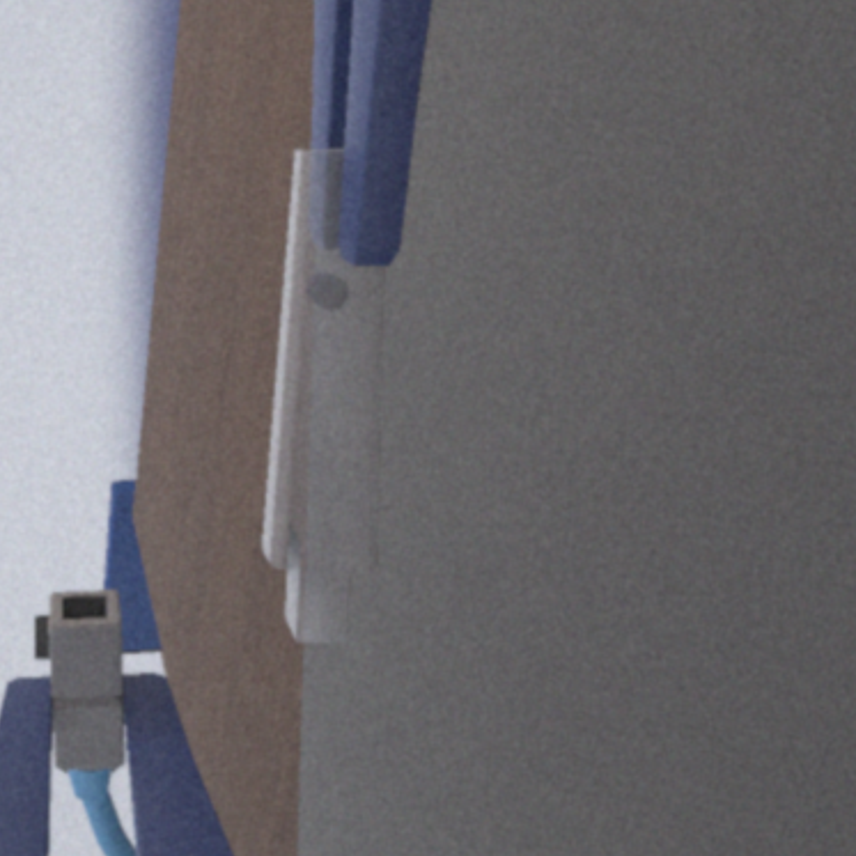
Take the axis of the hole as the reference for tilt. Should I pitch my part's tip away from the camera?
Yes.
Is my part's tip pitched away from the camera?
No.
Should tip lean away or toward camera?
away
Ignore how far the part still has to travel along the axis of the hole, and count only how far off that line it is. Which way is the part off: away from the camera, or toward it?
toward
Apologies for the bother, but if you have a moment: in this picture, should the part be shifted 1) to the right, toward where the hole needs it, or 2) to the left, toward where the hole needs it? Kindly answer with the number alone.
2
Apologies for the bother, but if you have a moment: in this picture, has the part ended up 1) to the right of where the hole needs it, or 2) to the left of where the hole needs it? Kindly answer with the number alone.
1
